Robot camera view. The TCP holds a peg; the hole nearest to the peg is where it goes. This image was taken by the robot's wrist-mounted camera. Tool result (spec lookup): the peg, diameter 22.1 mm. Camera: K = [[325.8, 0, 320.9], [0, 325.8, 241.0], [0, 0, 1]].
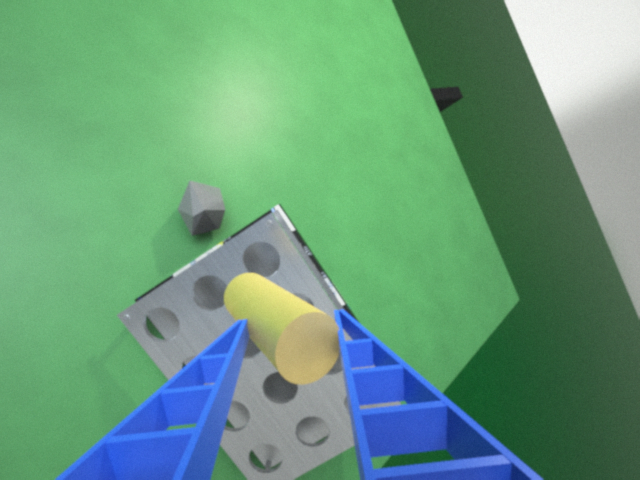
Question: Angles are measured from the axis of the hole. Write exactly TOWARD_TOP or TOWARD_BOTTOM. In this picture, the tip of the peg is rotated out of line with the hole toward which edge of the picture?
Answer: TOWARD_BOTTOM

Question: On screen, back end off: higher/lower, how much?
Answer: Higher, 3°

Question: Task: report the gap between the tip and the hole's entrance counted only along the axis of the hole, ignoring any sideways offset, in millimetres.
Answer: 81.3

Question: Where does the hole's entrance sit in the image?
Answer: [261, 260]

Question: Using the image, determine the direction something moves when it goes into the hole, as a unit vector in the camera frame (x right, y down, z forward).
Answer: [0.01, -0.17, 0.98]

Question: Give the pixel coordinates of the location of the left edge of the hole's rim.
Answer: [242, 260]

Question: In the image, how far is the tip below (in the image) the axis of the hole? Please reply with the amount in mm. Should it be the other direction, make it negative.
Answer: -2.1

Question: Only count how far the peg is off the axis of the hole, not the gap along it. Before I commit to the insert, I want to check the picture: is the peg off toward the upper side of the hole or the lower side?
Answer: It's off toward the upper side in the picture.

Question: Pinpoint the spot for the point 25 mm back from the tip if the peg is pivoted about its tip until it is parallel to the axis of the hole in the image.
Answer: [233, 317]

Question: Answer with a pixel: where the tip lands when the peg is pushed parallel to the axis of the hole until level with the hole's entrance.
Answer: [274, 257]

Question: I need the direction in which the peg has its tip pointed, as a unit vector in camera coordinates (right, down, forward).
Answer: [-0.49, -0.10, 0.87]

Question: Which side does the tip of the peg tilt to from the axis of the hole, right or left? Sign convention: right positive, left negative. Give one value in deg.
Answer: -29

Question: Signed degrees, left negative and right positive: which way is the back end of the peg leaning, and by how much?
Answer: +29°

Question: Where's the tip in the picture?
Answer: [247, 296]

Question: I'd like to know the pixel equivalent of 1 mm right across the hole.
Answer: 1.4
